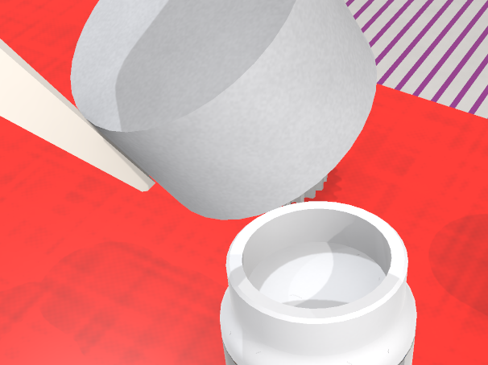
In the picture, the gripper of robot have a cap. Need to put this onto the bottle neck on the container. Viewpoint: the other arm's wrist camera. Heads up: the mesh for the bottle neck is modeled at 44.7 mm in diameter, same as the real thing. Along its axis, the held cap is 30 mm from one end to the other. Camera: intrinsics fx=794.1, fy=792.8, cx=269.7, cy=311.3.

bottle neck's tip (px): [316, 255]
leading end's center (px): [263, 114]
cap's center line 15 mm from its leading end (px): [225, 67]
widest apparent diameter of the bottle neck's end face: 174 px
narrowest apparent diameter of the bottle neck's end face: 116 px
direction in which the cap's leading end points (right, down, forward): [0.49, 0.41, 0.77]
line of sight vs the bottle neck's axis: 48°
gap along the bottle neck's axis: 42 mm
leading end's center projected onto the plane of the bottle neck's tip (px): [274, 265]
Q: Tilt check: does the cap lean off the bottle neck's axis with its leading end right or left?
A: right
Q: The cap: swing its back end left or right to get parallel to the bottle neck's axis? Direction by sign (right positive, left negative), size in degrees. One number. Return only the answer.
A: 26
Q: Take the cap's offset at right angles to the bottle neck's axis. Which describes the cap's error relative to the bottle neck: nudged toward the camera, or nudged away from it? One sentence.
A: It's nudged toward the camera.
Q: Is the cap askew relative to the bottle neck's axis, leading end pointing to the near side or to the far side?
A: far side
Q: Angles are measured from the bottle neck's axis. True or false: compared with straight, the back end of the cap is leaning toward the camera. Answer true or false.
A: true
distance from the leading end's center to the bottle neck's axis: 11 mm
